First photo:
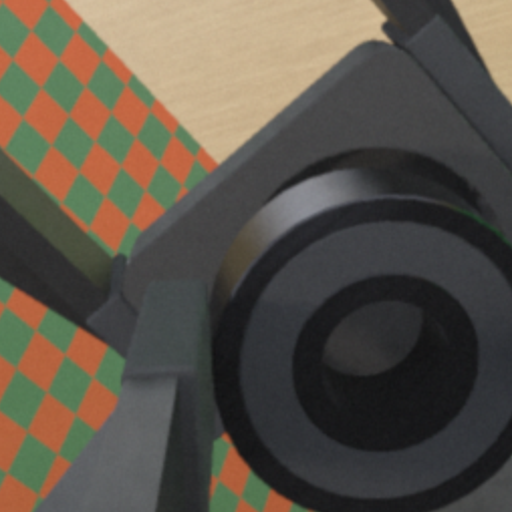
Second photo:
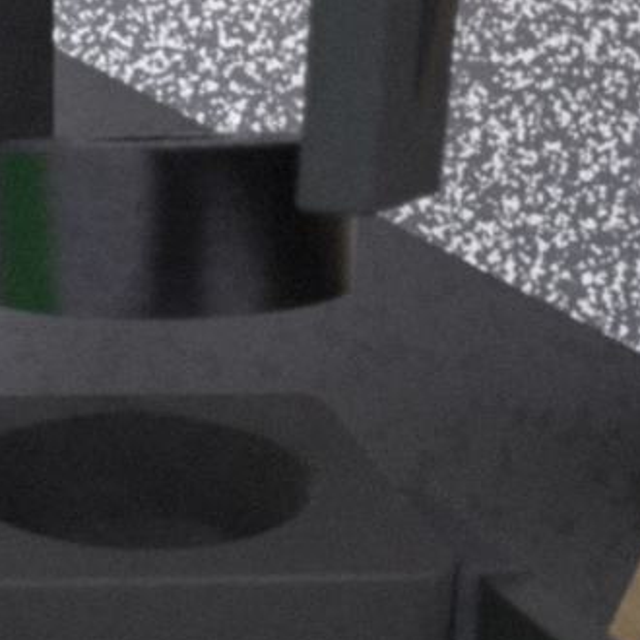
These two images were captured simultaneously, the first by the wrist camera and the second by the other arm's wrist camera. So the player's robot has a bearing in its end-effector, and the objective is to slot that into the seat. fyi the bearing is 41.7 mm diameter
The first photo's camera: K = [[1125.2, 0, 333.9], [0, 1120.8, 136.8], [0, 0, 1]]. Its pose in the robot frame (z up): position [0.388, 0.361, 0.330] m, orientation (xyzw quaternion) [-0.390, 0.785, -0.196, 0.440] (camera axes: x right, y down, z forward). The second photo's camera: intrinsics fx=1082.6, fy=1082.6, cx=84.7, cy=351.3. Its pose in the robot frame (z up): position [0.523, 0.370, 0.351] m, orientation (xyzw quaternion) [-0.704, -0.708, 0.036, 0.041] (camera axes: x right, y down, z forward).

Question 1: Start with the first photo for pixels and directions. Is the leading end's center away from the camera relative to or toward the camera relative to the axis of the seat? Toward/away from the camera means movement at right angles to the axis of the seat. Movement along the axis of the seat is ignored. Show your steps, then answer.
The first photo: leading end at [364, 319], seat at [375, 282]
The second photo: leading end at [162, 283], seat at [136, 469]
Let g be the gap along the axis, d the offset away from the first photo's camera, and s the offset to the right in the first photo
s ≈ -3.4 mm
In the first photo it looks 4.1 mm out along the axis: 0.31 g + 0.95 d + 0.03 s = 4.1
In the second photo it looks 20.8 mm out along the axis: 0.92 g + 0.37 d + 0.1 s = 20.8
Solving: g = 24.4 mm, d = -3.5 mm
So: Toward
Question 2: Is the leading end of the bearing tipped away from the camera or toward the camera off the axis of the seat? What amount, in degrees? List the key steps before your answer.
Leading end at [364, 319]
10 mm back along its center line: [377, 346]
If it were straight, that would be at [372, 345]
The difference has a component of 3.1 px away from the camera
At about 7.6 px/mm, that's 3.1 / 7.6 = 0.4 mm
Its back end leans asin(0.4 / 10) = 2° that way, so its leading end points toward the camera
So: Toward, 2°
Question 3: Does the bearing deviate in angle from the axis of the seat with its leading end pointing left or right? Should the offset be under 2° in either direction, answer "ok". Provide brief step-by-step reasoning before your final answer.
Leading end at [364, 319]
10 mm back along its center line: [377, 346]
If it were straight, that would be at [372, 345]
The difference has a component of 4.3 px right
At about 8.01 px/mm, that's 4.3 / 8.01 = 0.5 mm
Its back end leans asin(0.5 / 10) = 3° that way, so its leading end points left
So: Left
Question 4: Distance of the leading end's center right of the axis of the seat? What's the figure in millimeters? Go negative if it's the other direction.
-3.4
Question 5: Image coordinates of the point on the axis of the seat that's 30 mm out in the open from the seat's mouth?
[402, 348]
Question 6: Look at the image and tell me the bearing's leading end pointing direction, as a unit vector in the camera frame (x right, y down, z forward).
[-0.14, -0.18, 0.97]
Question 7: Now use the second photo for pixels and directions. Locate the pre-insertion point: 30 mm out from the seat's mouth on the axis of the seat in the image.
[142, 224]
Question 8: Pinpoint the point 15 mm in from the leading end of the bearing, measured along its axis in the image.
[160, 146]
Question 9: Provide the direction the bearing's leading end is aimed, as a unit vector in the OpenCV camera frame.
[0.03, 0.97, 0.23]
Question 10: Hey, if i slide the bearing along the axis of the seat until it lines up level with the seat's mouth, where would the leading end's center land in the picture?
[156, 484]
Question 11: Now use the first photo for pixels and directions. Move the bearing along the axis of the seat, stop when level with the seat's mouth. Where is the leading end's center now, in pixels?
[347, 270]
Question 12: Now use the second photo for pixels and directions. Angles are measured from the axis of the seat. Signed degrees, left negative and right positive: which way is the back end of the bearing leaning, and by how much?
-2°
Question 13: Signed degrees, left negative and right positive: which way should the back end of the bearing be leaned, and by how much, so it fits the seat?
+2°
